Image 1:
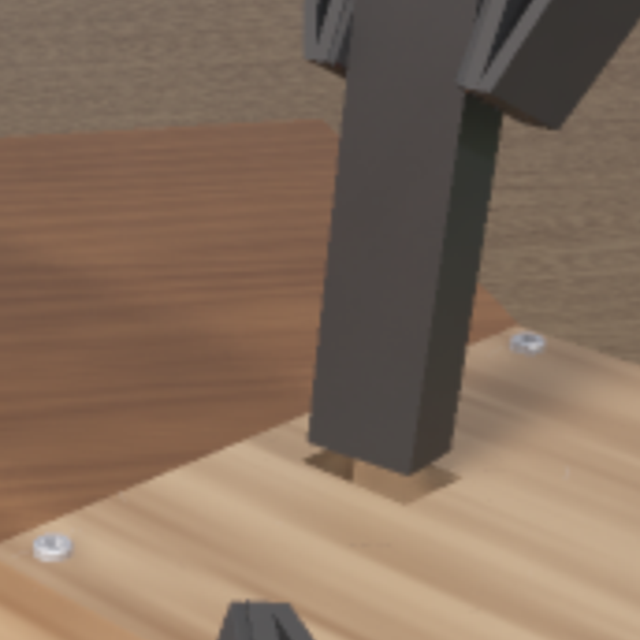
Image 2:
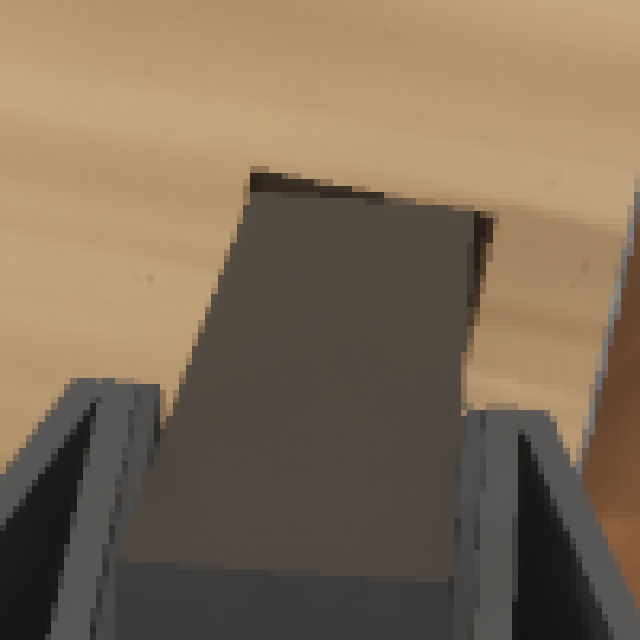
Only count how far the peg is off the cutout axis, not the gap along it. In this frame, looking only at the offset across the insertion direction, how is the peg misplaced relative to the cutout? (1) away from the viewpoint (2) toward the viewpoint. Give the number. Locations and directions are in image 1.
2
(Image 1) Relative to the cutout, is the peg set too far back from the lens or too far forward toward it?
Too far forward toward the lens, 1.0 mm.
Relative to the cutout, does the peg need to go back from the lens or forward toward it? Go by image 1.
Back from the lens, 1.0 mm.
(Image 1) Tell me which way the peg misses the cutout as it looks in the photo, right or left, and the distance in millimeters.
Left, 0.6 millimeters
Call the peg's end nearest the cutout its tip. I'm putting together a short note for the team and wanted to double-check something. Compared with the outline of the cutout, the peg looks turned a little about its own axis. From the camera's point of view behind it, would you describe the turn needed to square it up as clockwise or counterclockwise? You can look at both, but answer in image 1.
Clockwise
